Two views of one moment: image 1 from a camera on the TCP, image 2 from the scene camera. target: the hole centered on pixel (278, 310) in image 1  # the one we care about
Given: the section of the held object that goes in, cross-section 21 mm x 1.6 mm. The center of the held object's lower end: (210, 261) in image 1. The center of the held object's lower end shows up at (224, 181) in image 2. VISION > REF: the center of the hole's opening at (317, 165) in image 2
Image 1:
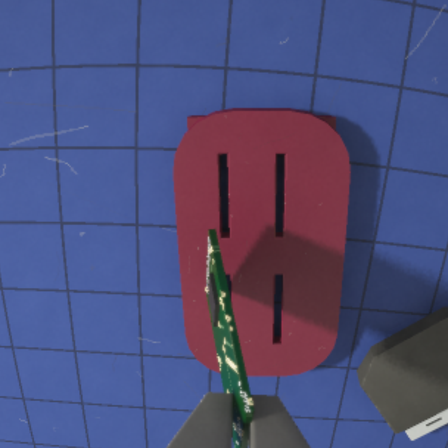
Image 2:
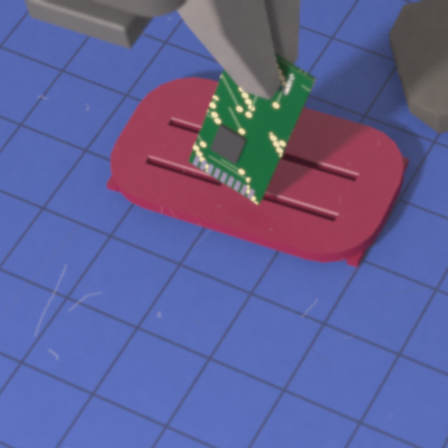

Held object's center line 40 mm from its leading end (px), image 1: (237, 402)
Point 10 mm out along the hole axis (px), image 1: (279, 331)
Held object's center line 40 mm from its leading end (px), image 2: (267, 79)
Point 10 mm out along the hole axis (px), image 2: (314, 142)
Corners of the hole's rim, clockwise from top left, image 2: (281, 151), (357, 174), (354, 180), (278, 157)
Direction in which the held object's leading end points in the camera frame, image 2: [-0.33, 0.58, 0.75]
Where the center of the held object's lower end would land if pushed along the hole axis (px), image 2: (227, 196)
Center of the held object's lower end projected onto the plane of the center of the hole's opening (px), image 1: (212, 250)

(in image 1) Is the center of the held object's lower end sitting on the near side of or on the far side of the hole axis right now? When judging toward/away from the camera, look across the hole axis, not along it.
Near side

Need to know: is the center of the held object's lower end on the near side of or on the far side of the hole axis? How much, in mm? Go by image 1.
Near side, 17 mm

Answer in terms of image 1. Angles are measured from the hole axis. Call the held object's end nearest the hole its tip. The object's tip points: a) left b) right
a

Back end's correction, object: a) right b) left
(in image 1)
b

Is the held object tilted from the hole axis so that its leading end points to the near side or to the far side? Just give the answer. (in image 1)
Near side

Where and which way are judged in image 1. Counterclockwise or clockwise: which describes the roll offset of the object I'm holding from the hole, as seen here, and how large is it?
Clockwise, 4°.

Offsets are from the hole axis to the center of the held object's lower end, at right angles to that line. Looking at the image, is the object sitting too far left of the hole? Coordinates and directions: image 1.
Yes

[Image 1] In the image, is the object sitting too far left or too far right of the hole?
Left
